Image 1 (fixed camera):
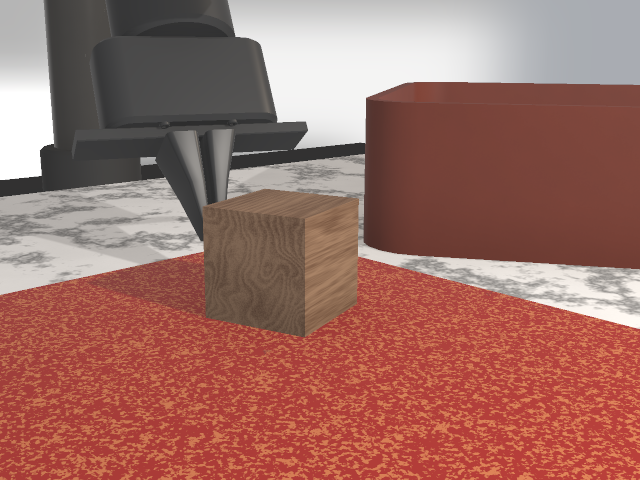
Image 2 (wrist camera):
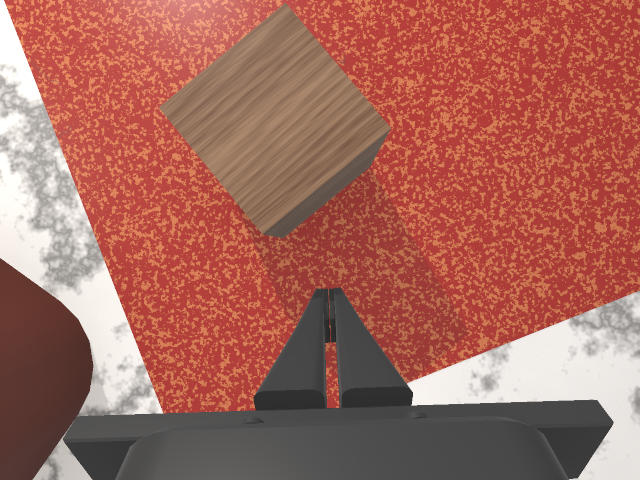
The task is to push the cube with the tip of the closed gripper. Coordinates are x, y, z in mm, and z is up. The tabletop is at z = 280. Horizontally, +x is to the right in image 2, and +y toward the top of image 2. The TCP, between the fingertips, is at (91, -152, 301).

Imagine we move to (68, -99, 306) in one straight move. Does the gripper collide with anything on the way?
Yes.

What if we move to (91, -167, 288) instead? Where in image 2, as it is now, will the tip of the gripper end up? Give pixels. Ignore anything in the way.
(328, 332)

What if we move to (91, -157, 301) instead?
(328, 314)

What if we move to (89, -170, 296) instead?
(324, 346)

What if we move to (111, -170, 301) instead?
(383, 349)

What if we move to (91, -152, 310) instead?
(329, 304)
